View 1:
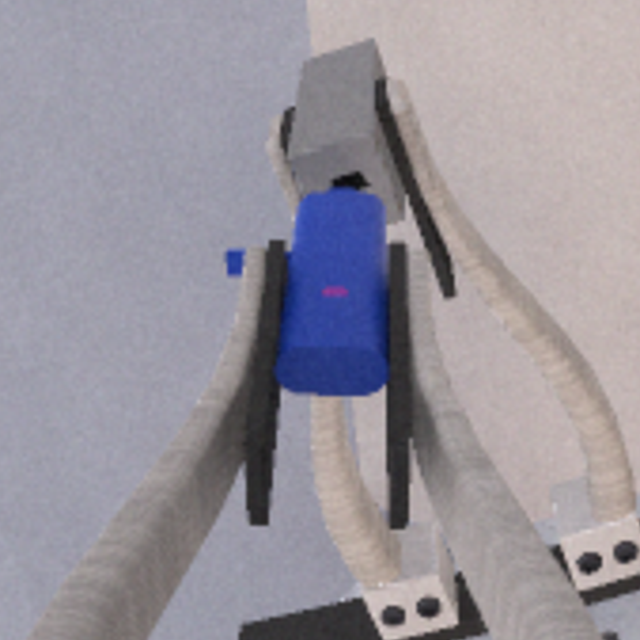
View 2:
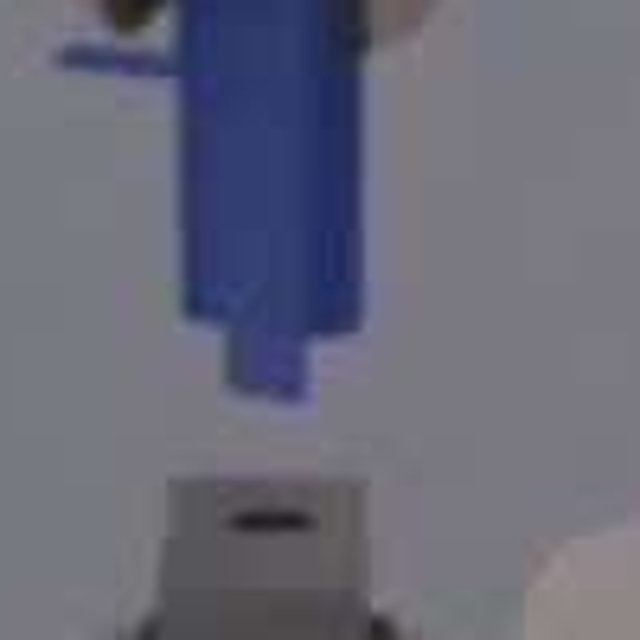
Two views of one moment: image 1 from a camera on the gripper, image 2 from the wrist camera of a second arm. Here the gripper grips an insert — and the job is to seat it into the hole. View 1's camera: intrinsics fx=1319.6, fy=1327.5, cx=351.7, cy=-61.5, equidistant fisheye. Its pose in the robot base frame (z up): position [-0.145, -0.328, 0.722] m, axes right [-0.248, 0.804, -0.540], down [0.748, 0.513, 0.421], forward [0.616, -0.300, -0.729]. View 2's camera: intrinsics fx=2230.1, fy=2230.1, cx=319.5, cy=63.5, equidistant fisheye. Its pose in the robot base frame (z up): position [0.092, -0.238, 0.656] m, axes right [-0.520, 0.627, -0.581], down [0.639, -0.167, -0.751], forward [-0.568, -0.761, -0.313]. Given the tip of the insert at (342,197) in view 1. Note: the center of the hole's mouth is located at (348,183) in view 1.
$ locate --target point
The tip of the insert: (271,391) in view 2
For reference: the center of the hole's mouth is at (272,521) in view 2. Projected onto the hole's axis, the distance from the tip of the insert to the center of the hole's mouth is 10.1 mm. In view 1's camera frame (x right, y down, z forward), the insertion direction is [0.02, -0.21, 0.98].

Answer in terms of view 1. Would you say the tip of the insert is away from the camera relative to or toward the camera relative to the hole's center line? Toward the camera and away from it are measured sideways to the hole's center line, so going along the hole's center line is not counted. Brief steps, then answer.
View 1: tip at (342,197), hole at (348,183)
View 2: tip at (271,391), hole at (272,521)
Let g be the gap along the axis, d the offset away from view 1's camera, and s the offset to the right in view 1
s ≈ -0.8 mm
In view 1 it looks 2.2 mm out along the axis: 0.39 g + 0.92 d = 2.2
In view 2 it looks 9.8 mm out along the axis: 0.87 g - 0.45 d - 0.19 s = 9.8
Solving: g = 10.1 mm, d = -1.9 mm
Final answer: Toward
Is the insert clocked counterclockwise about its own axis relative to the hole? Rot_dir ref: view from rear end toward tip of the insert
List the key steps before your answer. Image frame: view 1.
Across its tip, its midline runs from (323,196) to (362,197)
Matched to the hole, that would run from (324,202) to (361,191)
So it's rolled about 19° clockwise
Final answer: No
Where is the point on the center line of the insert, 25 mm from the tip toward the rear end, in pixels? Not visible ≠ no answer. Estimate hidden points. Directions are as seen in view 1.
(338,265)
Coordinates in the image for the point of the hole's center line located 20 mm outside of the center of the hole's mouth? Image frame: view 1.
(345,233)
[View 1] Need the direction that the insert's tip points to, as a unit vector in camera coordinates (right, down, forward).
[0.02, -0.21, 0.98]
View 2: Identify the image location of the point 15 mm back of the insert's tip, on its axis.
(270,204)
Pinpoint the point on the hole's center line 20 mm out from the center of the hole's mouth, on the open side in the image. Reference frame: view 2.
(270,280)
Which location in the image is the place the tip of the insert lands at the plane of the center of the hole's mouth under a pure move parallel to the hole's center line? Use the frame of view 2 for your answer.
(272,509)
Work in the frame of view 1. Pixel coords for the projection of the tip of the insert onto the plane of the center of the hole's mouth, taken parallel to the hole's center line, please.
(344,173)
